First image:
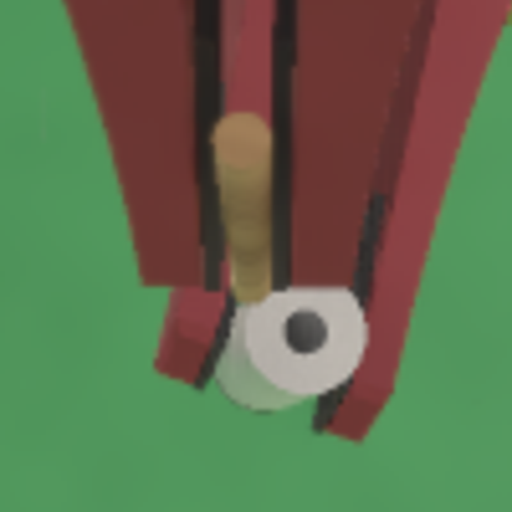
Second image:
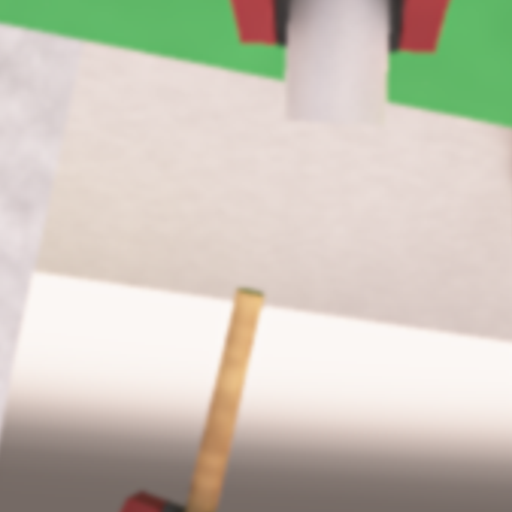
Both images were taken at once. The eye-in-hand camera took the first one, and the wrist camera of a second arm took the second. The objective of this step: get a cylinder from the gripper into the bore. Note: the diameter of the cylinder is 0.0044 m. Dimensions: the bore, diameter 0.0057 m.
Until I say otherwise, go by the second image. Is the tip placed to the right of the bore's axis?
No
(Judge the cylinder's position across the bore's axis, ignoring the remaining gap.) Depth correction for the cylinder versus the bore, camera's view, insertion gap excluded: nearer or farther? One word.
nearer
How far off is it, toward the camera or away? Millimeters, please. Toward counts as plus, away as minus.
-2.0 mm
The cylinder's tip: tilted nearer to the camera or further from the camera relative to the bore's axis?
Nearer
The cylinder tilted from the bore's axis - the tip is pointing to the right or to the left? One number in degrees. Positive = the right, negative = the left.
10
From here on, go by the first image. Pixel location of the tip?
[251, 286]
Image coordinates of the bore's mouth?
[305, 331]
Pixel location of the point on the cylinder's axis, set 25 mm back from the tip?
[249, 244]
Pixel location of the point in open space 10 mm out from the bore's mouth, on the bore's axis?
[320, 322]
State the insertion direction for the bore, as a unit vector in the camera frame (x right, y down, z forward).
[-0.16, 0.25, 0.96]
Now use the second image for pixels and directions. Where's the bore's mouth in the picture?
[333, 122]
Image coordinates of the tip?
[250, 291]
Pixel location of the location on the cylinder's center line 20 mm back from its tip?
[219, 428]
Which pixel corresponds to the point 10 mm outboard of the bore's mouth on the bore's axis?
[329, 189]
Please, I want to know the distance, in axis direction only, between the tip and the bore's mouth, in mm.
25.8
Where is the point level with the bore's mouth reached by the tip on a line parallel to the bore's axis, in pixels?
[261, 118]
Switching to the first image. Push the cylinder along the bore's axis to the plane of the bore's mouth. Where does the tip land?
[219, 313]
